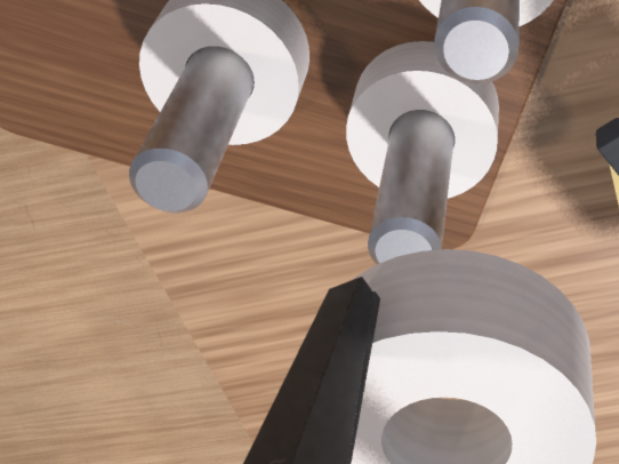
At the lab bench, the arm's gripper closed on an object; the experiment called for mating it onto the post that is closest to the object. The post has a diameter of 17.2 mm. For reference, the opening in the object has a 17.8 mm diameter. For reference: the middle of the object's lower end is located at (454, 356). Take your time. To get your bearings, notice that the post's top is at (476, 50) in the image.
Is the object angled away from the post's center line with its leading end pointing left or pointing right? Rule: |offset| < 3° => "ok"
ok
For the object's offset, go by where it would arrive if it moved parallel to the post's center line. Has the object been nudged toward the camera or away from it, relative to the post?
Away from it
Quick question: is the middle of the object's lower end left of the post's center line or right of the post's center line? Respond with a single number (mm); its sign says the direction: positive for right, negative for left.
1.0
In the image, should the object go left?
Yes
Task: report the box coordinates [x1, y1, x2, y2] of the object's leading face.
[318, 248, 590, 450]
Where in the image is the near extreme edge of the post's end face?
(478, 20)
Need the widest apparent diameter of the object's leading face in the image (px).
273 px
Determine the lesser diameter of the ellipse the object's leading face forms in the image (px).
200 px
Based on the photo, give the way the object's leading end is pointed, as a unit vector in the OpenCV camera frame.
[0.00, -0.60, 0.80]
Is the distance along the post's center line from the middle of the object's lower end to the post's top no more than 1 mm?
no
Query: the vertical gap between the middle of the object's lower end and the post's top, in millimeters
79.6 mm
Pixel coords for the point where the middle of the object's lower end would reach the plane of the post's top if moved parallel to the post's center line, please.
(476, 96)
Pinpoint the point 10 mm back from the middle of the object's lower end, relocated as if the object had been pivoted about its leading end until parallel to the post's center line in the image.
(450, 405)
